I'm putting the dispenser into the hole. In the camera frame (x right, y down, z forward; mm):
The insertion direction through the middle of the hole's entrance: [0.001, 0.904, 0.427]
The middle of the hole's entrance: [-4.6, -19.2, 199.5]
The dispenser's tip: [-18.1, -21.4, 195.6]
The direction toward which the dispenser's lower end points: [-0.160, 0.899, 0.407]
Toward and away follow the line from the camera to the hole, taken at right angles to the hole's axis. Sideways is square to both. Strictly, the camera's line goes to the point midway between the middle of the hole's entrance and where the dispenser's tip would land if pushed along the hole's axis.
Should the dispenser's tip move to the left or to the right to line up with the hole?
Right
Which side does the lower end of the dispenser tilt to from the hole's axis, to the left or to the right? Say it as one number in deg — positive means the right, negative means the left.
-9
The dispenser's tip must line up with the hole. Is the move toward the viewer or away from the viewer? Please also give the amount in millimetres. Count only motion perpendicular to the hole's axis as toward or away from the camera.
Away, 1.8 mm
